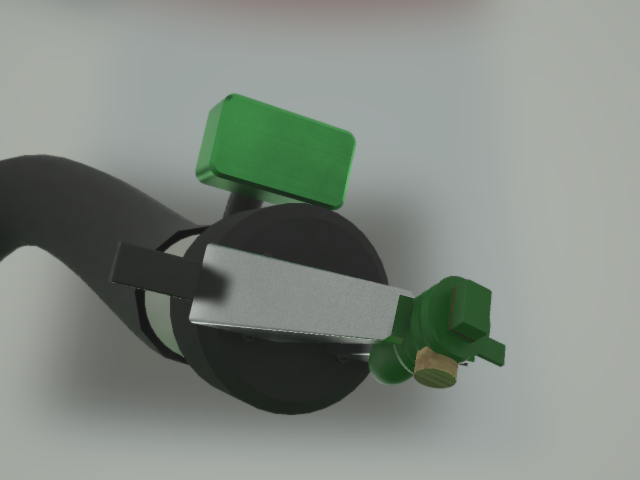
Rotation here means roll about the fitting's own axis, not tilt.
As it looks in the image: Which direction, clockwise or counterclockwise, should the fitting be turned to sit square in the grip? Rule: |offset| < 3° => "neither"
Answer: Counterclockwise

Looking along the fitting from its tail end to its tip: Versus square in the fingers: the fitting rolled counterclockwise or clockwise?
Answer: Counterclockwise
